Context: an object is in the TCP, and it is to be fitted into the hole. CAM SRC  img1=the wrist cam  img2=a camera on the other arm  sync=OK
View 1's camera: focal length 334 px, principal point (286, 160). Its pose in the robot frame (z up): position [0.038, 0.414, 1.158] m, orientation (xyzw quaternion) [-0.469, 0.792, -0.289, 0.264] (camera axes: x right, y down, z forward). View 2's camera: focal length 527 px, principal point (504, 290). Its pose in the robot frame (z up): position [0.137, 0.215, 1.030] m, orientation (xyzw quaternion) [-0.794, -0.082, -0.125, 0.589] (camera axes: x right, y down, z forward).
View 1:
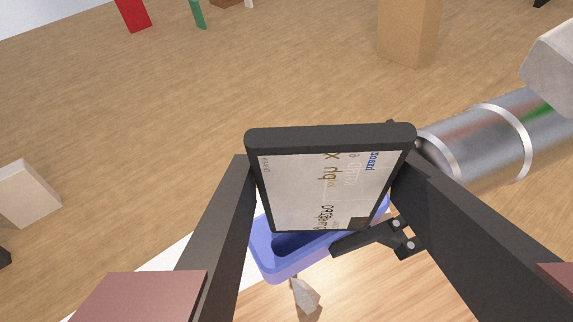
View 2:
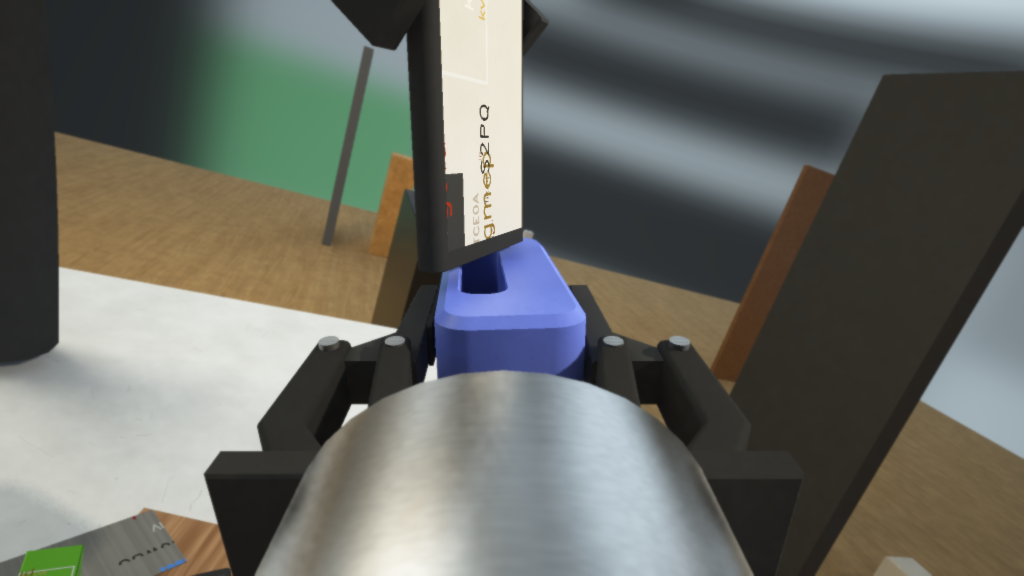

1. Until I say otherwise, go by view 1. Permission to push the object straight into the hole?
No. Turn the object 28° counterclockwise, as seen from its back end. Then slide it straight in.
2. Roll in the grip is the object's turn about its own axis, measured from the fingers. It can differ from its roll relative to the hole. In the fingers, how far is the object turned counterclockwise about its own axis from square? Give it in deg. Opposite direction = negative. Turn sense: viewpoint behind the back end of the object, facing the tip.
0
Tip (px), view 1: (318, 225)
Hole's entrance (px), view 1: (318, 225)
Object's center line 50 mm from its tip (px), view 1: (322, 190)
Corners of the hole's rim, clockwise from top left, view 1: (267, 241), (354, 193), (366, 210), (278, 260)
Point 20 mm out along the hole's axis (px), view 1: (320, 213)
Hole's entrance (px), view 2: (480, 264)
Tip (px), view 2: (477, 253)
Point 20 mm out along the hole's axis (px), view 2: (479, 197)
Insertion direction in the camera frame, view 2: [0.01, 0.96, 0.29]
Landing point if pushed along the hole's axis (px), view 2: (478, 263)
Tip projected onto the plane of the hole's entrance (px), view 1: (318, 226)
